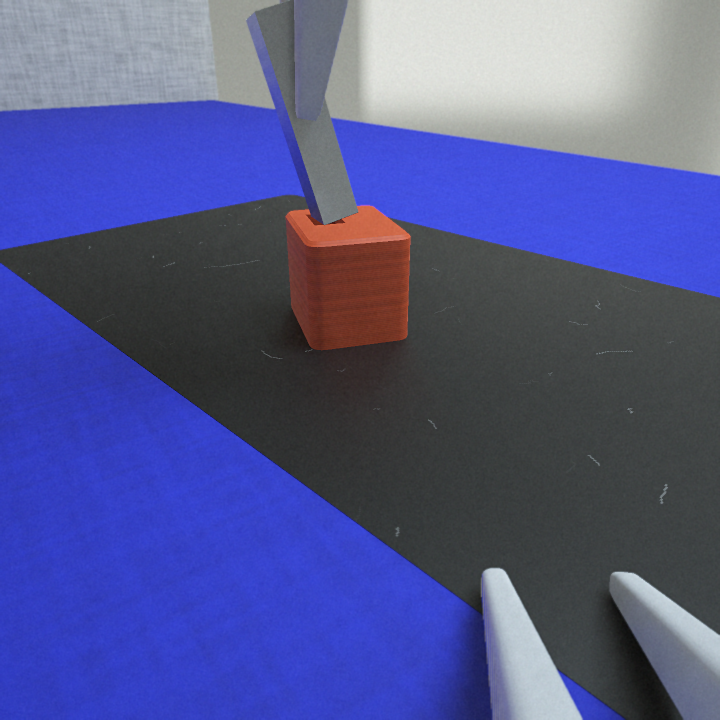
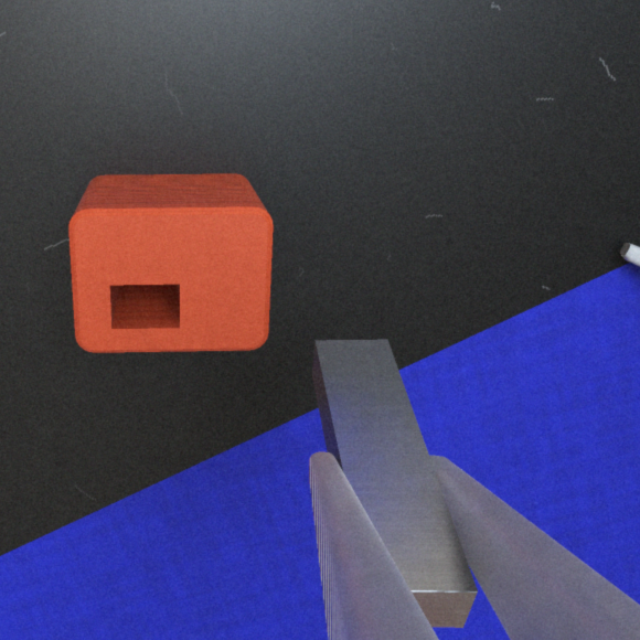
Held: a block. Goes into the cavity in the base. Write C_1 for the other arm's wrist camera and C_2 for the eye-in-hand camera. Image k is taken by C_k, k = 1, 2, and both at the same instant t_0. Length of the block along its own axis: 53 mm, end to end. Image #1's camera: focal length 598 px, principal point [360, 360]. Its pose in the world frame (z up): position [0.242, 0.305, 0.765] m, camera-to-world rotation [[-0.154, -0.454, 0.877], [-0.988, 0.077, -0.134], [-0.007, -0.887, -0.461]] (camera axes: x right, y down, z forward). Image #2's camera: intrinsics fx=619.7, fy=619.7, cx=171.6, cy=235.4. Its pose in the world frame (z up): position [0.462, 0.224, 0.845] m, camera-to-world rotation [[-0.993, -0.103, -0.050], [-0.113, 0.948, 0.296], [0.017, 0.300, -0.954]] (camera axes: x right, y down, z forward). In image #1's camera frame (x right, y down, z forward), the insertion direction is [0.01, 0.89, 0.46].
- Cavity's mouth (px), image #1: [325, 218]
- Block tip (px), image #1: [334, 214]
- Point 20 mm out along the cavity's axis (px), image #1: [323, 161]
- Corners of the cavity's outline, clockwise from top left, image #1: [305, 214], [334, 212], [345, 223], [314, 225]
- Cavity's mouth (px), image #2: [145, 306]
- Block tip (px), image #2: [348, 357]
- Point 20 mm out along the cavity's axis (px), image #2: [142, 346]
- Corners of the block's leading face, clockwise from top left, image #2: [315, 339], [387, 339], [381, 373], [311, 374]
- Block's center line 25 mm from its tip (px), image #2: [374, 451]
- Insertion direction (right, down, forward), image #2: [-0.02, -0.30, 0.95]
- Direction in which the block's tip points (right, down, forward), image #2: [0.05, -0.54, 0.84]
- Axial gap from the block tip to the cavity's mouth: 13 mm
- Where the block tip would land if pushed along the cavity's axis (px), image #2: [333, 331]
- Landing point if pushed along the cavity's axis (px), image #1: [335, 256]
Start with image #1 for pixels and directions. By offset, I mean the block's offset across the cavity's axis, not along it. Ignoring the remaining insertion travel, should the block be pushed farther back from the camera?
Yes.
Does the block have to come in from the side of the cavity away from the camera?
No
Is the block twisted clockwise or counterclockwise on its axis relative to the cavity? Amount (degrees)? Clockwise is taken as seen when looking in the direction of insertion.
2.6 degrees counterclockwise
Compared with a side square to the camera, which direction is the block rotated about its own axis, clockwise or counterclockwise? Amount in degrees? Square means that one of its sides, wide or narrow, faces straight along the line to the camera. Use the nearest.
12.0 degrees counterclockwise
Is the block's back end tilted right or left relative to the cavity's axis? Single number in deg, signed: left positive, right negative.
16.0
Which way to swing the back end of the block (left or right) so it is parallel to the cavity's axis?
Right
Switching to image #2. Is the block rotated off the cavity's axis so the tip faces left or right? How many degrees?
7.7 degrees right
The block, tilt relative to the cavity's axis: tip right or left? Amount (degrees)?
7.7 degrees right
